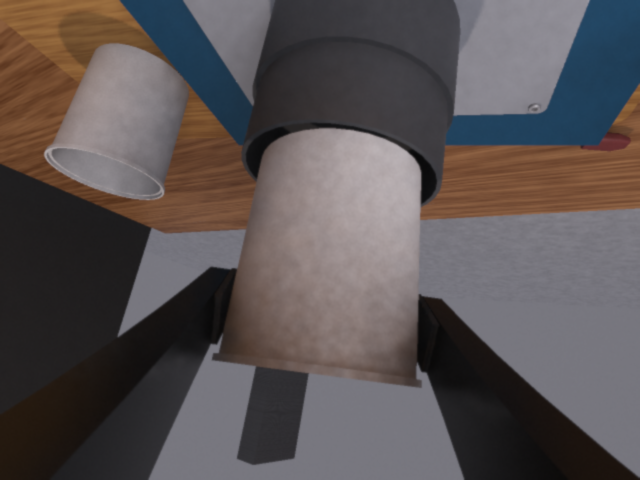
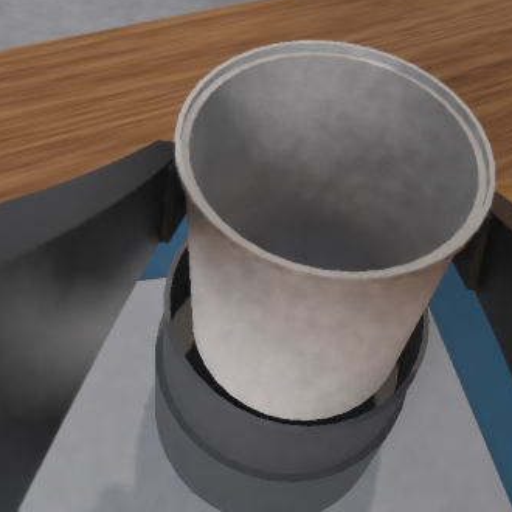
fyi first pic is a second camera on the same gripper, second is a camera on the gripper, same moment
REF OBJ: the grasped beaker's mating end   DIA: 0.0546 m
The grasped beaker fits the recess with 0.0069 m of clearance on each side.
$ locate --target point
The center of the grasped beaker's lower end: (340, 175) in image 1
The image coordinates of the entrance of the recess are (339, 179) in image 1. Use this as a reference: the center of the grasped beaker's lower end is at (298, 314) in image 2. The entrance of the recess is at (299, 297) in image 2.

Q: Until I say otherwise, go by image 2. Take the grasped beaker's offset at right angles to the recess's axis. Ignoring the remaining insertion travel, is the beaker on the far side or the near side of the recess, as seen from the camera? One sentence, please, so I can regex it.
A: It is on the near side.
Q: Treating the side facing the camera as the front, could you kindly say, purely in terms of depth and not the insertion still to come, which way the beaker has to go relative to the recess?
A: Toward the back
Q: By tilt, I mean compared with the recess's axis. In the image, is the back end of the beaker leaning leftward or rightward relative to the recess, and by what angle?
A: Leftward, 2°
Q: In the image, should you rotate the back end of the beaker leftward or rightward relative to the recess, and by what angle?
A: Rightward, 2°
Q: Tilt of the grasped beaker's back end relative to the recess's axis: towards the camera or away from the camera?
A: Towards
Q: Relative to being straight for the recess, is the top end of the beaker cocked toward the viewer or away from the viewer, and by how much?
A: Toward the viewer, 2°
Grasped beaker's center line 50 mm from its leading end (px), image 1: (322, 319)
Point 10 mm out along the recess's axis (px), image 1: (334, 204)
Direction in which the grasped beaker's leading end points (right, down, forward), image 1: [0.12, -0.94, 0.32]
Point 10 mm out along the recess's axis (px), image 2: (305, 276)
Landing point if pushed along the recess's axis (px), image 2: (297, 316)
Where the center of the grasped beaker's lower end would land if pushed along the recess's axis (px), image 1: (340, 171)
